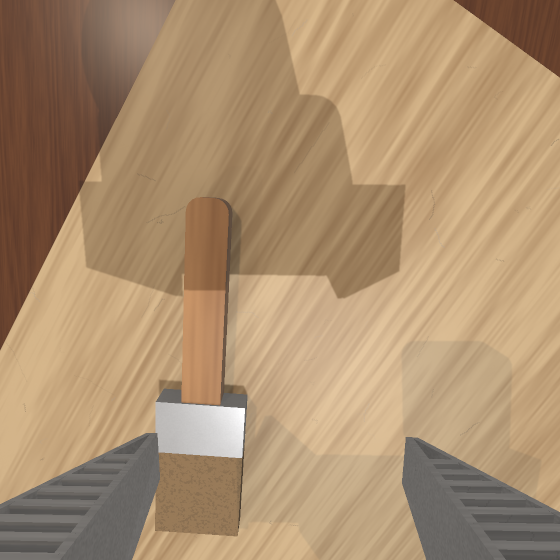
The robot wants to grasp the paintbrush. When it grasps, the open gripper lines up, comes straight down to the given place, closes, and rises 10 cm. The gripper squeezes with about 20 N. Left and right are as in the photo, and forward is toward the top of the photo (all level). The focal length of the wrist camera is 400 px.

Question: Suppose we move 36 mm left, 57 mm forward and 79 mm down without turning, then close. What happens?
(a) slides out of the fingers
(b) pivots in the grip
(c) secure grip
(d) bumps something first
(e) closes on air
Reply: c

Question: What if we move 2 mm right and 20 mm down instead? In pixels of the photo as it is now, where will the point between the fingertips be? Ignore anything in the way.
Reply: (288, 418)

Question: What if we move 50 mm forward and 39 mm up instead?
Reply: (279, 336)
